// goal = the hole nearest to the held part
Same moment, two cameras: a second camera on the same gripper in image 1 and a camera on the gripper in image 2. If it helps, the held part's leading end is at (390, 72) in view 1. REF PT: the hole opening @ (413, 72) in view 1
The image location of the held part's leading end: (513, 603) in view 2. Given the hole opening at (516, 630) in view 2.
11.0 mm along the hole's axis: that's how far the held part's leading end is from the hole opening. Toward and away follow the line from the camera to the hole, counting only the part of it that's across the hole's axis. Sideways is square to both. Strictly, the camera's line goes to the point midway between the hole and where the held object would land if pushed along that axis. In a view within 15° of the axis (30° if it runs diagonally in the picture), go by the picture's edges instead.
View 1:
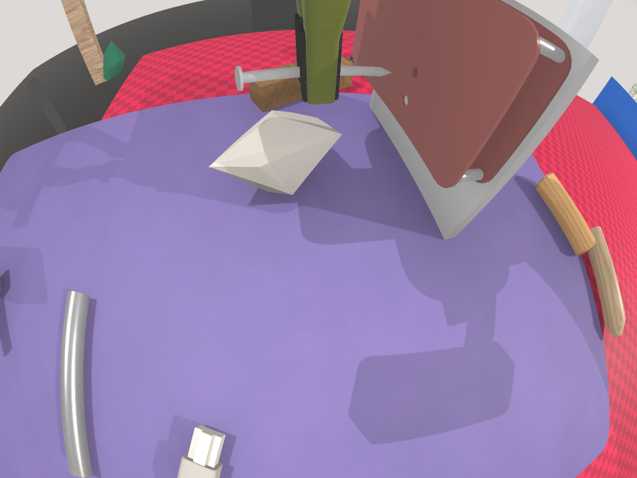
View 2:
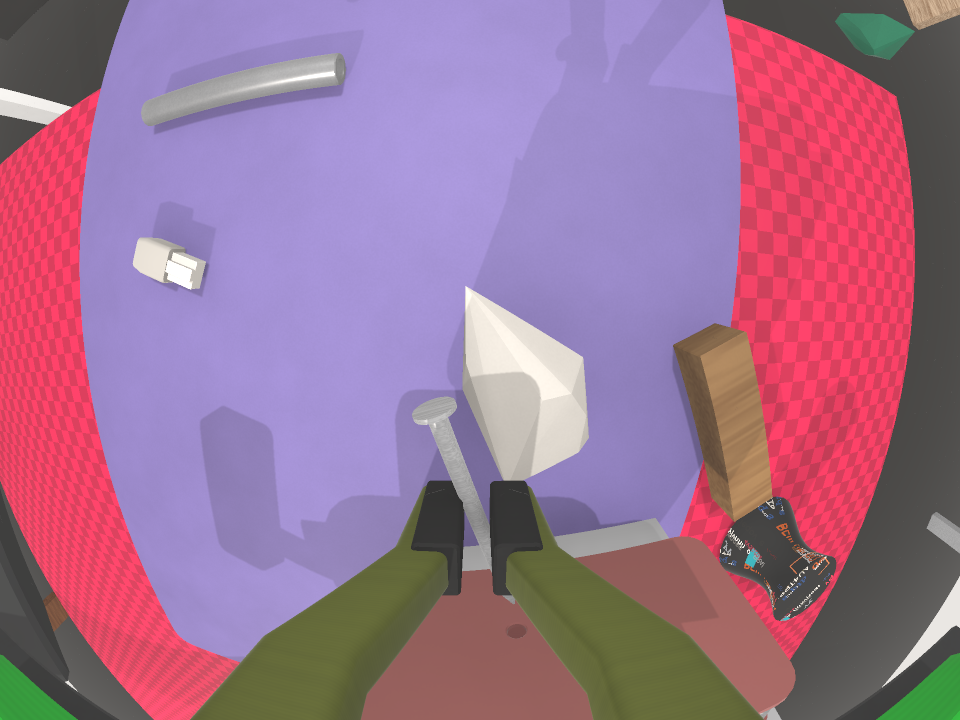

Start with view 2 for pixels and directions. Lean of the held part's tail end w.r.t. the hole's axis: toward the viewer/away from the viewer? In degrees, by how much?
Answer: Toward, 6.7°
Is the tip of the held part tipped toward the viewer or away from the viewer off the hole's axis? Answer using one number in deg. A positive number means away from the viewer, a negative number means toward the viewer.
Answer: 6.7
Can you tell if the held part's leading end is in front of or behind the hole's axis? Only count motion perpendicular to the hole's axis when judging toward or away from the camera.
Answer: Behind
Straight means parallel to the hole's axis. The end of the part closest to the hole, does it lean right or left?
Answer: It leans right.
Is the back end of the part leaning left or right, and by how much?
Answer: Left, 10.1°
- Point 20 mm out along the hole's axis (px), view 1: (371, 69)
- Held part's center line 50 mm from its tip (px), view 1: (271, 74)
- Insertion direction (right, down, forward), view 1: [0.97, -0.20, 0.17]
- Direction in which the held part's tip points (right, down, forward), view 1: [0.89, -0.29, 0.34]
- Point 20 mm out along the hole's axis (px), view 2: (511, 582)
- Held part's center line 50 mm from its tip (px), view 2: (452, 458)
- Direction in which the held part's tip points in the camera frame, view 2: [0.29, 0.90, 0.33]
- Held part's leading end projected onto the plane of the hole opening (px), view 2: (516, 627)
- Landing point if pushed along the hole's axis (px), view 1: (413, 73)
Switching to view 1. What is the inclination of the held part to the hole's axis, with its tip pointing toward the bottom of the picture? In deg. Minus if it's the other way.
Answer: 1.1
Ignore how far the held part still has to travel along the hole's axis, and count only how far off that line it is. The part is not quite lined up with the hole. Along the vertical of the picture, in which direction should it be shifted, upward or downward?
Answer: Upward
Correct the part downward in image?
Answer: No
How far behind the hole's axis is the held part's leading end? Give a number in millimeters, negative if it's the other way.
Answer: 0
